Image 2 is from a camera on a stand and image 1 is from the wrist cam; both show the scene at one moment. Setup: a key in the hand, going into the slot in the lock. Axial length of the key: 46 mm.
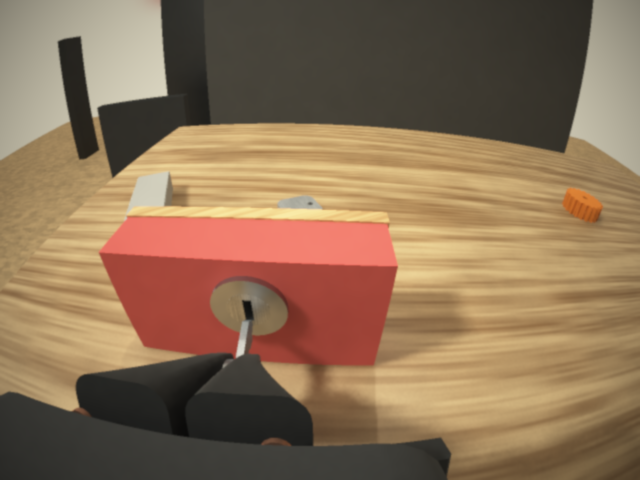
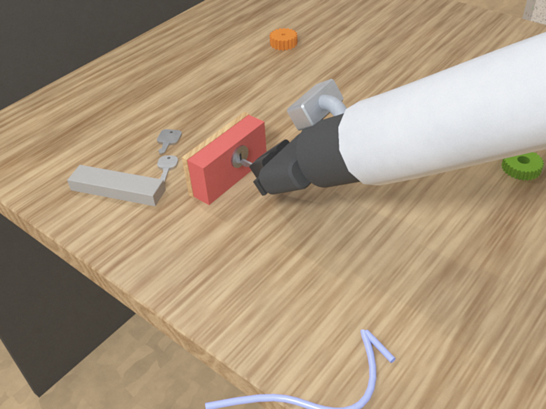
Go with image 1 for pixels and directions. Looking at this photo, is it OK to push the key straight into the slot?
No. Tilt the key's rear end 3 deg left and 2 deg towards the camera, pivoting on its tip. Shift the key 1 mm left and 6 mm towards the camera. Then slide it straight in.
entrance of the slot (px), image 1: (248, 310)
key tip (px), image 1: (249, 322)
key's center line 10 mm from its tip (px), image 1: (245, 347)
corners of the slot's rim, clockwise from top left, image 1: (241, 299), (251, 300), (254, 320), (245, 319)
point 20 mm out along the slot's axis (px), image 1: (235, 361)
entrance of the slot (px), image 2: (240, 156)
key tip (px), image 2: (240, 161)
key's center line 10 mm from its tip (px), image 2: (248, 164)
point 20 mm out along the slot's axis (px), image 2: (254, 163)
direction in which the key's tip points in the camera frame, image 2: [-0.81, -0.42, 0.42]
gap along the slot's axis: 0 mm
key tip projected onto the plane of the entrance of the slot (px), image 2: (240, 161)
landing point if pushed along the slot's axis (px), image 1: (249, 321)
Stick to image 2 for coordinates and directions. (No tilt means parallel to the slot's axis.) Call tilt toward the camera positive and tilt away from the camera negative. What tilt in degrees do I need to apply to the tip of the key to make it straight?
-4°
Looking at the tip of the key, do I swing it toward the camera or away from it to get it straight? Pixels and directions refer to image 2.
Away
